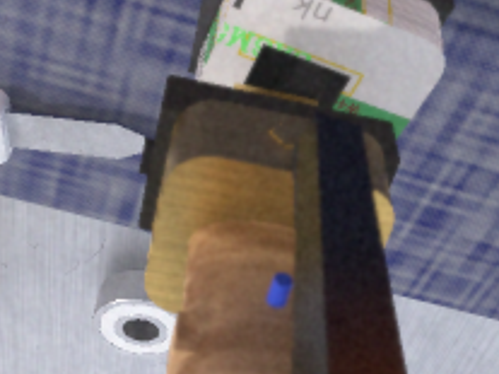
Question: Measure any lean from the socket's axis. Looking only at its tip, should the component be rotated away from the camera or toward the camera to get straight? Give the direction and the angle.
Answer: Toward the camera, 8°
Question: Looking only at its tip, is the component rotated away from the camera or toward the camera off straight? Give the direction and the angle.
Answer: Away from the camera, 8°
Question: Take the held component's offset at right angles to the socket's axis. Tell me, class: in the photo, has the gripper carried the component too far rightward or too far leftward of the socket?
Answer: It has carried it too far leftward.
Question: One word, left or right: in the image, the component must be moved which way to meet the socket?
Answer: right
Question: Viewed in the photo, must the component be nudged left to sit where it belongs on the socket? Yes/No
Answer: No
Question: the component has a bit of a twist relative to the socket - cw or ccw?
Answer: ccw
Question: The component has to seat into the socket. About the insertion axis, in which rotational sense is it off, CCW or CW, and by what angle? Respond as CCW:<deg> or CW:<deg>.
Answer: CCW:9
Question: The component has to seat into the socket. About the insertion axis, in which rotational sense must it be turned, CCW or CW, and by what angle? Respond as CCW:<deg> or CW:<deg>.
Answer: CW:9
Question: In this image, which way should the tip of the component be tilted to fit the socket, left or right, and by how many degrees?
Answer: Right, 3 degrees
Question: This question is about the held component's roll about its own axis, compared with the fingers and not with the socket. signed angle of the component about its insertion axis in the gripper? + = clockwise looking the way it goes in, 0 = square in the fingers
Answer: -9°
